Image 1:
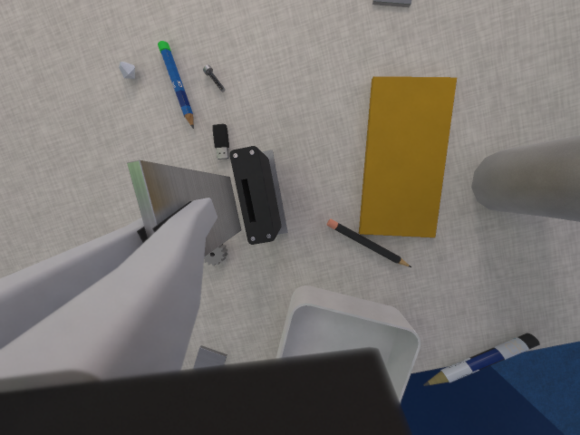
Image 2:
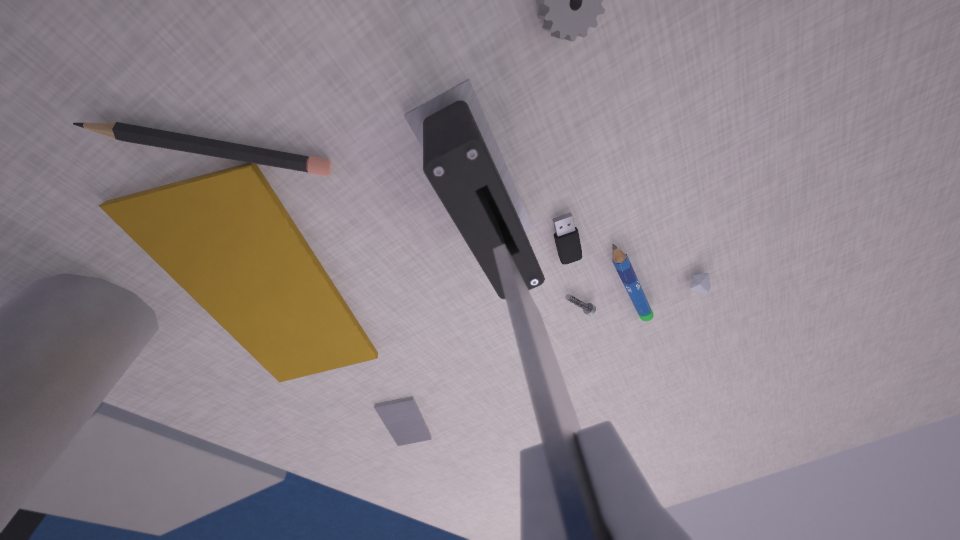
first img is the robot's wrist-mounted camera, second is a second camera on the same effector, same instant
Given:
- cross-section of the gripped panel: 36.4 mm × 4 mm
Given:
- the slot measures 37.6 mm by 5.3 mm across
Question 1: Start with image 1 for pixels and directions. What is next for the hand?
It's lined up and straight, so slide it straight in.
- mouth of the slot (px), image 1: [248, 201]
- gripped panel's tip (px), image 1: [233, 204]
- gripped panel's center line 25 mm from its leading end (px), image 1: [218, 207]
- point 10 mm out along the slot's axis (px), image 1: [245, 201]
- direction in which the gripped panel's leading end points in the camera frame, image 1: [0.04, -0.13, 0.99]
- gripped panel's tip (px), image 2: [519, 284]
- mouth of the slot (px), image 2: [498, 223]
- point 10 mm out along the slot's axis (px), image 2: [503, 236]
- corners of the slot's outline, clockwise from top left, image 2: [475, 191], [486, 185], [519, 252], [509, 256]
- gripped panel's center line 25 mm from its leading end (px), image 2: [536, 340]
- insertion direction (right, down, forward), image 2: [-0.13, -0.61, 0.78]
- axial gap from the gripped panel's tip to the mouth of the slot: 41 mm
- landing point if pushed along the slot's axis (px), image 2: [498, 223]
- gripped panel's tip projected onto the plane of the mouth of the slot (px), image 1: [248, 201]
